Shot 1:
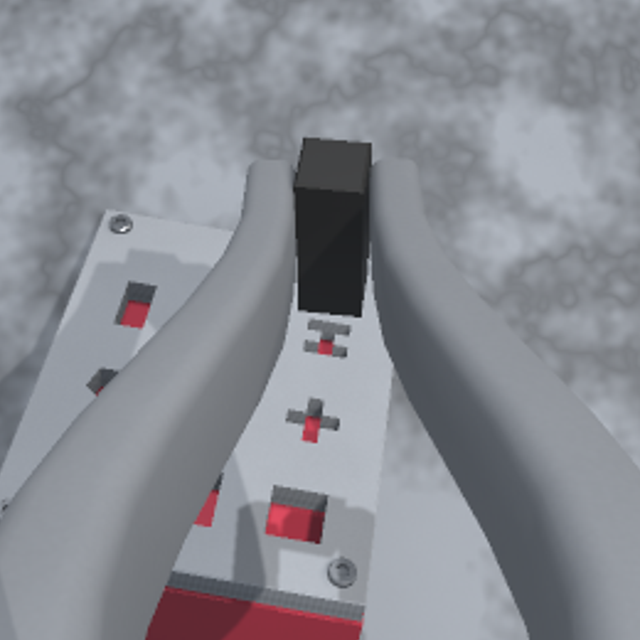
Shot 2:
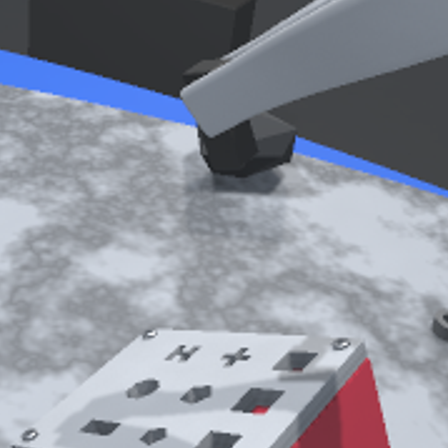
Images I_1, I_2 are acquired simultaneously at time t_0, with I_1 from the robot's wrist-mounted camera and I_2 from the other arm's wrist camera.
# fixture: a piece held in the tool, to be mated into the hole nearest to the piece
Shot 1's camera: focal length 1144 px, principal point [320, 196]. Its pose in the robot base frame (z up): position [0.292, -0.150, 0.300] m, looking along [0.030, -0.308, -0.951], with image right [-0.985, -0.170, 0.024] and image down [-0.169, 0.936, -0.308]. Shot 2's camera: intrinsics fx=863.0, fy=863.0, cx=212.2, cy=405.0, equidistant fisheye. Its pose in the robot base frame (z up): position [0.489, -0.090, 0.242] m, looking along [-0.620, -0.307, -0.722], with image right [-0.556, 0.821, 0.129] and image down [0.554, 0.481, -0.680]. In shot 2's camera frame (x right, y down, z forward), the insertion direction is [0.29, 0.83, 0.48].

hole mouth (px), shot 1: [296, 514]
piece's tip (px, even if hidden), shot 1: [333, 291]
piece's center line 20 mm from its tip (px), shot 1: [333, 211]
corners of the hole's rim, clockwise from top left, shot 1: [273, 484], [328, 494], [320, 544], [263, 534]
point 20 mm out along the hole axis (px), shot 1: [305, 459]
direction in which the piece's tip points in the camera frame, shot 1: [0.01, 0.68, 0.73]
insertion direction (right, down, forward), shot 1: [-0.10, 0.73, 0.68]
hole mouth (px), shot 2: [294, 361]
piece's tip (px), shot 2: [235, 161]
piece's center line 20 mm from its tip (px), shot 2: [216, 99]
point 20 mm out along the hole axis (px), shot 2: [279, 307]
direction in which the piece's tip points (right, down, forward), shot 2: [0.28, 0.75, 0.59]
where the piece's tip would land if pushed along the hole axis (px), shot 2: [294, 361]
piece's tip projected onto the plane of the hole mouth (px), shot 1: [296, 514]
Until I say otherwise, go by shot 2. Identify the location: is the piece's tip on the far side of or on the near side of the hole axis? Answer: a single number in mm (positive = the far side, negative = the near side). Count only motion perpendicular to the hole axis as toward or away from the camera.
0.0
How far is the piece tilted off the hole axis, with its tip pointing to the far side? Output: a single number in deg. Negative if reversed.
+8
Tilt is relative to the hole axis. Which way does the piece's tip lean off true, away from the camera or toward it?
Away
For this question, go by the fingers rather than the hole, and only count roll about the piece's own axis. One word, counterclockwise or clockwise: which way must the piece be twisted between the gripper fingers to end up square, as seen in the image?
counterclockwise
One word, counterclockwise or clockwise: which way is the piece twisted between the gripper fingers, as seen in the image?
clockwise
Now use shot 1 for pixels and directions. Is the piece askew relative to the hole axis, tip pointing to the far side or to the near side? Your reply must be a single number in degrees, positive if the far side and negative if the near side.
+5
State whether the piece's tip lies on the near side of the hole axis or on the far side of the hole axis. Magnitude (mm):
0.0 mm
